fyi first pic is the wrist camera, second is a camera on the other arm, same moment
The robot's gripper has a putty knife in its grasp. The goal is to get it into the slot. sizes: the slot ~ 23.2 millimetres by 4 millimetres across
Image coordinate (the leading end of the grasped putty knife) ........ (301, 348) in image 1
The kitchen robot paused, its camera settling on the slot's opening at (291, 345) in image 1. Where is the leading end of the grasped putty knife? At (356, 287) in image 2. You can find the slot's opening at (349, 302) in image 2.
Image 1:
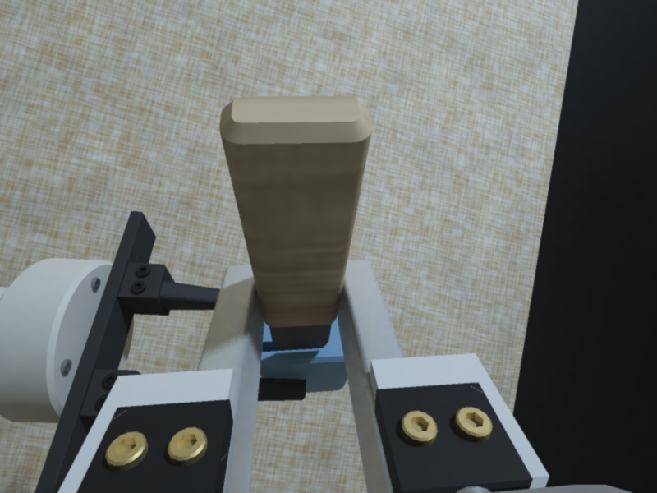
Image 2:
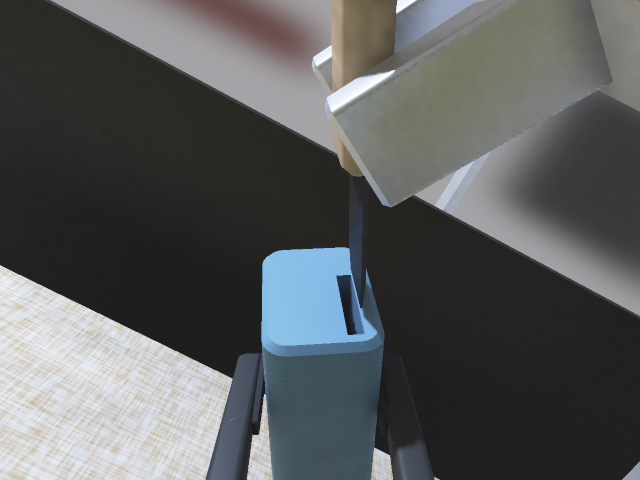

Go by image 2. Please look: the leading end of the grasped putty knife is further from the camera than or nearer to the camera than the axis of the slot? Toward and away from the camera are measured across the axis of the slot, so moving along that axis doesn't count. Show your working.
Image 2: leading end at (356, 287), slot at (349, 302)
Image 1: leading end at (301, 348), slot at (291, 345)
Let g be the gap along the axis, d the offset away from image 2's camera, and s the offset to the right in image 2
s ≈ 1.5 mm
In image 2 it looks 4.0 mm out along the axis: 0.78 g + 0.63 d = 4.0
In image 1 it looks 3.5 mm across the axis (right is positive): 0.97 d - 0.25 s = 3.5
Solving: g = 1.9 mm, d = 4.0 mm
So: further
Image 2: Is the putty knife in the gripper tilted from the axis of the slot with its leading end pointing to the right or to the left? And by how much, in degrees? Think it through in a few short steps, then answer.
Leading end at (356, 287)
50 mm back along its center line: (359, 88)
If it were straight, that would be at (366, 88)
The difference has a component of 6.5 px to the left
At about 4.98 px/mm, that's 6.5 / 4.98 = 1.3 mm
Its rear end leans asin(1.3 / 50) = 1° that way, so its leading end points to the right
So: right, 1°
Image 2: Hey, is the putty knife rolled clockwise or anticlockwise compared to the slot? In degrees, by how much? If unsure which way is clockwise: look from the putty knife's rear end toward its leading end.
0°
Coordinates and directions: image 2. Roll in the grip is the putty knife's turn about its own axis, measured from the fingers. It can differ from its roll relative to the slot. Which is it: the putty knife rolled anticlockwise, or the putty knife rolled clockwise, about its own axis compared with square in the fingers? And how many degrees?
0°
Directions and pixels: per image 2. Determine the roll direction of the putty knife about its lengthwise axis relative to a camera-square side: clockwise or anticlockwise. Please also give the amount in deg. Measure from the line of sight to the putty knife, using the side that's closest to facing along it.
anticlockwise, 9°
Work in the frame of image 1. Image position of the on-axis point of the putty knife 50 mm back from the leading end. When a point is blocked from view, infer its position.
(300, 292)
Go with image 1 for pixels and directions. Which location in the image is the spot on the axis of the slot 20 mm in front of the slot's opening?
(289, 328)
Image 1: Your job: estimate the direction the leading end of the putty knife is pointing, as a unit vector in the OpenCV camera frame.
[-0.05, 0.54, 0.84]
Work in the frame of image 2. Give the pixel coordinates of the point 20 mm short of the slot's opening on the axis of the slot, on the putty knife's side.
(352, 234)
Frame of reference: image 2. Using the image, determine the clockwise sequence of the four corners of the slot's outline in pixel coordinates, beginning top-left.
(336, 275), (350, 274), (364, 334), (347, 335)
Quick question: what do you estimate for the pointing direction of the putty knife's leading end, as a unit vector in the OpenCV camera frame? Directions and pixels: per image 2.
[0.02, 0.85, 0.53]
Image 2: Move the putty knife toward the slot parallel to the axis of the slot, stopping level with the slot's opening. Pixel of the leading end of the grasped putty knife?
(355, 292)
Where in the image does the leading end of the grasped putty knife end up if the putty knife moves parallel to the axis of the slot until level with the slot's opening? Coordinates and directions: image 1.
(301, 350)
